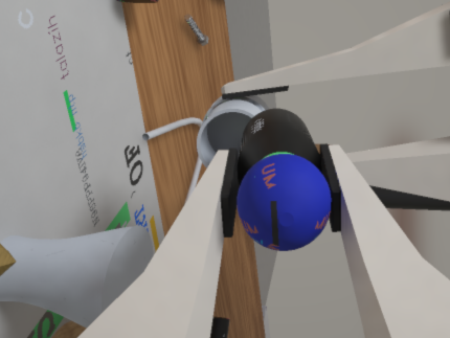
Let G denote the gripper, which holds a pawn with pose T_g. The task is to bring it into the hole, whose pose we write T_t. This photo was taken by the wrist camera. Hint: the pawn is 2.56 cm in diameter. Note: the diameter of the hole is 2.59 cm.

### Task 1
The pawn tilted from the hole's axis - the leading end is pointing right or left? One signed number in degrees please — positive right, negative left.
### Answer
-1
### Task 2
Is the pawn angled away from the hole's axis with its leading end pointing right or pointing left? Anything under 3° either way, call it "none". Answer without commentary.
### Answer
none
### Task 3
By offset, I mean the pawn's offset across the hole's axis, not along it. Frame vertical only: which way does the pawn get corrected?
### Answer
Toward the bottom
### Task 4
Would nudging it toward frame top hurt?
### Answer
Yes
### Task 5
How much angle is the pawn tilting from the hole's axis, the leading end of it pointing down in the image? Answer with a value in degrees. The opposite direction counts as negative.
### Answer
1
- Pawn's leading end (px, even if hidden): (276, 141)
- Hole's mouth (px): (232, 144)
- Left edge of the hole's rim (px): (200, 144)
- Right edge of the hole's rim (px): (265, 144)
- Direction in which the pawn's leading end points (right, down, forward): [-0.05, -0.09, 1.00]
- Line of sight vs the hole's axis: 15°
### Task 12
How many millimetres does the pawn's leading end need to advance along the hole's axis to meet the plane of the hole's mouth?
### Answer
Hard to tell when looking along the axis: roughly 5 to 26 mm. A side view would settle it.
